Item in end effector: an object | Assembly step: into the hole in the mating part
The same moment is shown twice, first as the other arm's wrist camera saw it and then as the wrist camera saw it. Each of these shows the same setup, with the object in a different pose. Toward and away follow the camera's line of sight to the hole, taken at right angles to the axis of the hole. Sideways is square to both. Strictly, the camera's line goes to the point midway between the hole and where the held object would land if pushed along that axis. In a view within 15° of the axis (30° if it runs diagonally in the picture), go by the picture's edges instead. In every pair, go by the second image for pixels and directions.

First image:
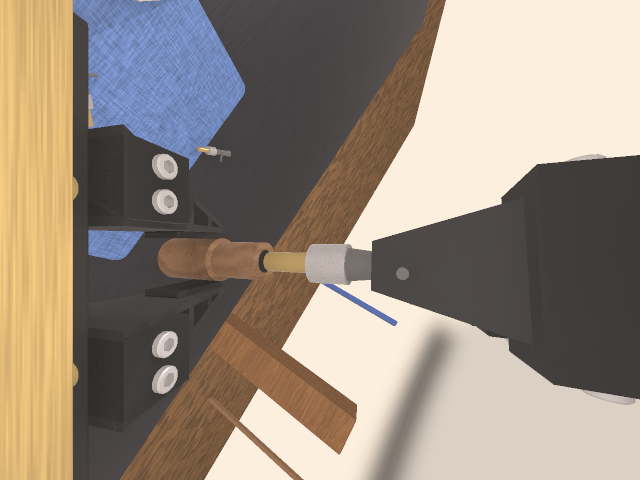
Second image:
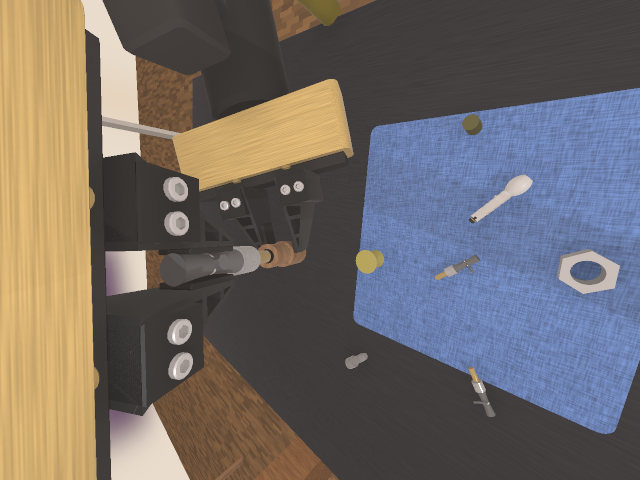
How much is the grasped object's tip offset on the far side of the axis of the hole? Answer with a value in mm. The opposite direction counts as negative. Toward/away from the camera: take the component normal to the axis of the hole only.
0.0
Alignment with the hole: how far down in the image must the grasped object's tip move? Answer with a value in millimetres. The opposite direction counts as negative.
0.0
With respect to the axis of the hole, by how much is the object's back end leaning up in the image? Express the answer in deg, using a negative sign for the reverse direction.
0
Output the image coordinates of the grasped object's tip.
(266, 256)
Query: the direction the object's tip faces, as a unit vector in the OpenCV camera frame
[0.26, 0.00, 0.96]
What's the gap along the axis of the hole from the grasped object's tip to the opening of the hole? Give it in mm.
1.3 mm

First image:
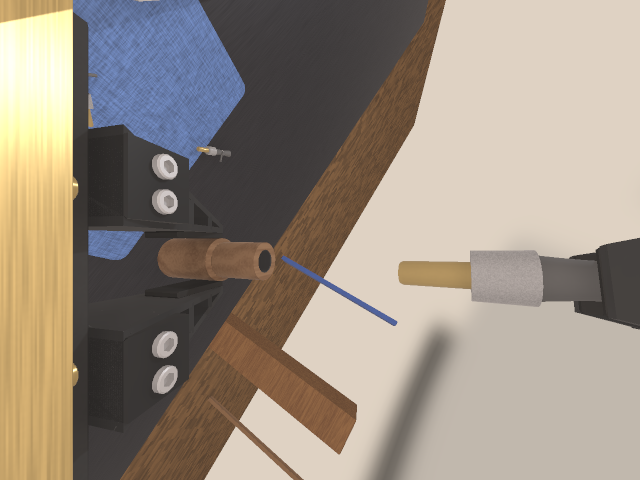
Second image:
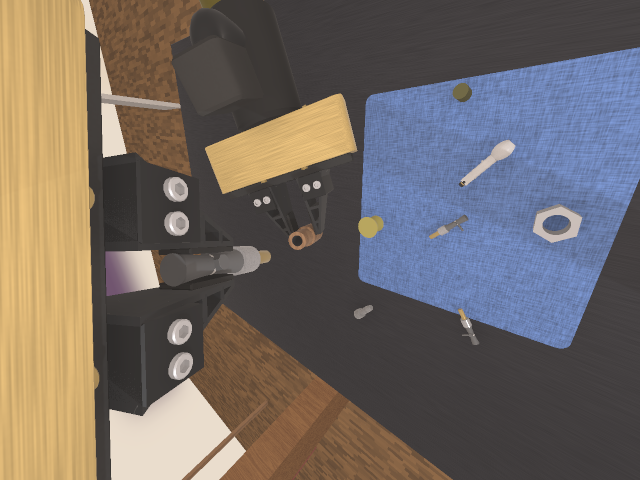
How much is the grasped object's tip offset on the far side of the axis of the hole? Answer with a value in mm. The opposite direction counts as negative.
1.7
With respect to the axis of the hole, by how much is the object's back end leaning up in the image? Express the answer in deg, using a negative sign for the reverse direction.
9
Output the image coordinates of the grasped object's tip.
(266, 256)
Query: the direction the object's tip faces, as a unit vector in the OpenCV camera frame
[0.26, 0.00, 0.96]
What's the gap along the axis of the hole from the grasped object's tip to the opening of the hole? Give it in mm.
46.2 mm

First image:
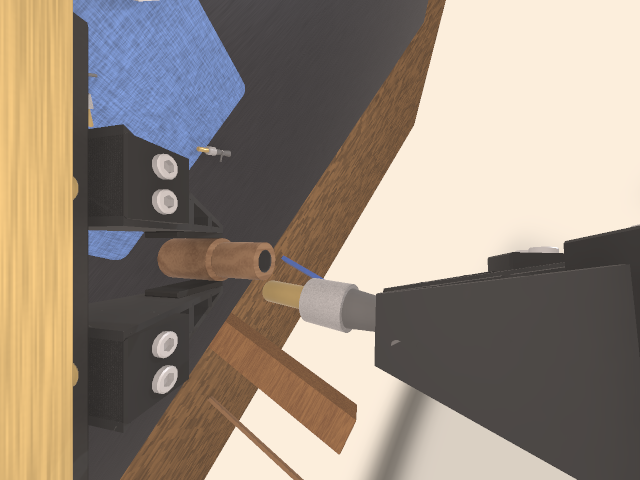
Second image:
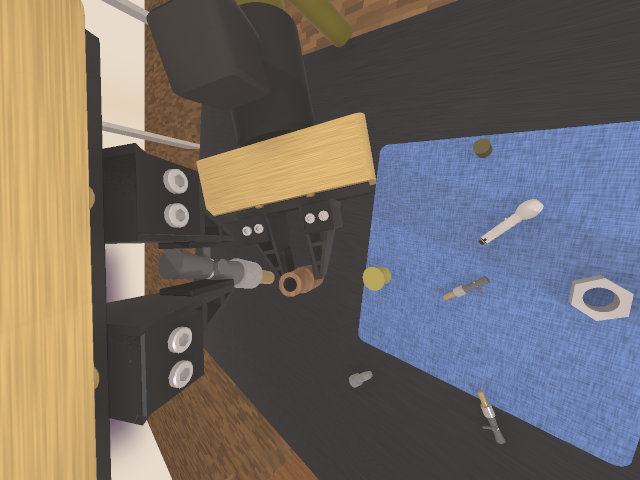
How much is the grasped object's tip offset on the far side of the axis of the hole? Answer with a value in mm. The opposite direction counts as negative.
8.1
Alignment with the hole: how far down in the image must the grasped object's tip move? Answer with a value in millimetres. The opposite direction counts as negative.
6.6
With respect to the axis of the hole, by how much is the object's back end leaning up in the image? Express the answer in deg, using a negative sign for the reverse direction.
12
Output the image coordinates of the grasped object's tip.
(269, 277)
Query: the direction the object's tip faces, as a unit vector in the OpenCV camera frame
[0.33, 0.22, 0.92]
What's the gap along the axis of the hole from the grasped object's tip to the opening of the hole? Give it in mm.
5.1 mm

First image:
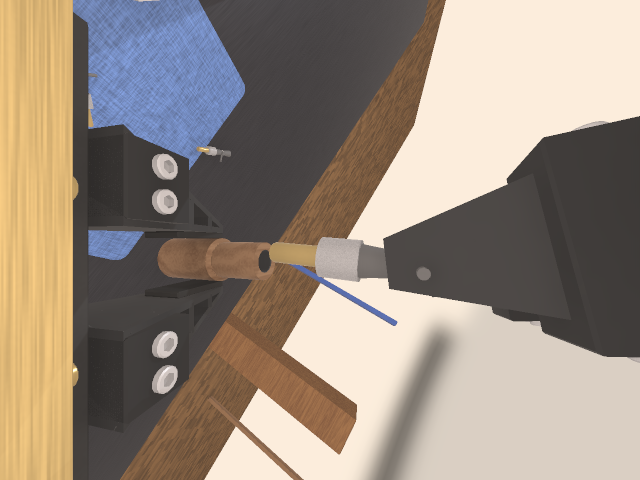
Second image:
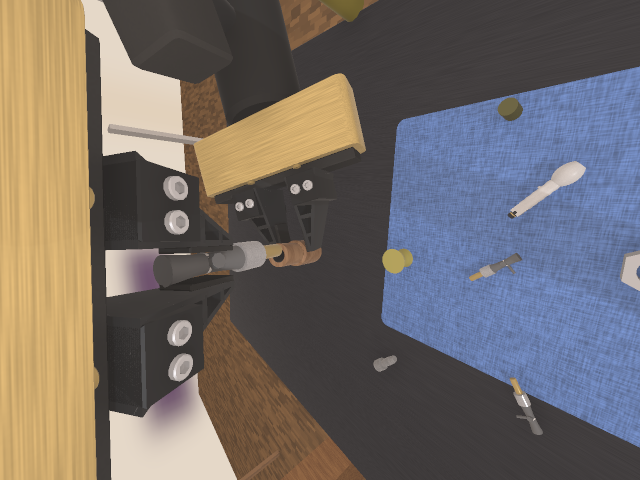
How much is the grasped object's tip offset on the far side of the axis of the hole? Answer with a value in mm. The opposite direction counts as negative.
-3.3
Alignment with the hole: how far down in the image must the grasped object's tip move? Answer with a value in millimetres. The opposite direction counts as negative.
3.1
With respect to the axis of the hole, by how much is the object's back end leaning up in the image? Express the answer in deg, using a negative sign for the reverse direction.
-3
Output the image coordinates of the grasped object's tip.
(277, 249)
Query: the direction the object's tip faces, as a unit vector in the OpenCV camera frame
[0.45, -0.08, 0.89]
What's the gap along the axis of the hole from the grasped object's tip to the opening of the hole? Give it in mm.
5.3 mm

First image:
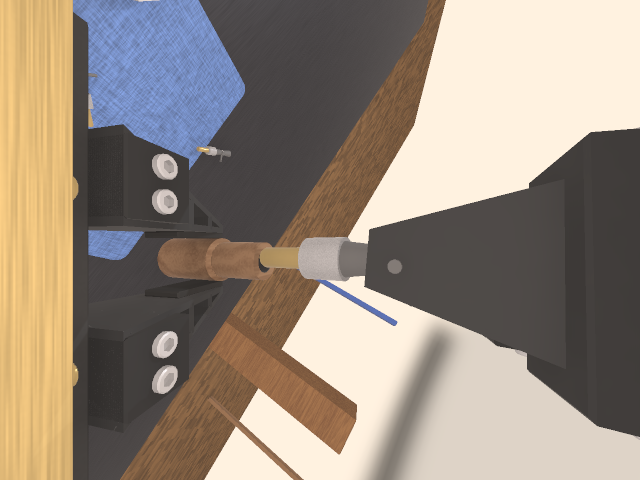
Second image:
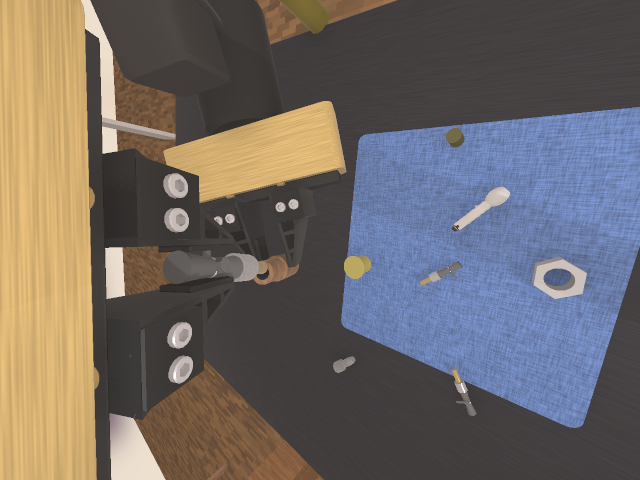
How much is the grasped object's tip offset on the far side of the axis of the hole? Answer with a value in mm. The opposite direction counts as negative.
-2.0
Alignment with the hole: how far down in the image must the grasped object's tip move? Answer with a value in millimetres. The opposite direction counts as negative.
2.7
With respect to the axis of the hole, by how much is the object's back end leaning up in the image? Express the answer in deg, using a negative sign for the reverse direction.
6
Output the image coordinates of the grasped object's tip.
(262, 267)
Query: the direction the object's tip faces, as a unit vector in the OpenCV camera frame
[0.21, 0.11, 0.97]
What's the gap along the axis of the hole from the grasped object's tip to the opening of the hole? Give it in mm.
2.1 mm
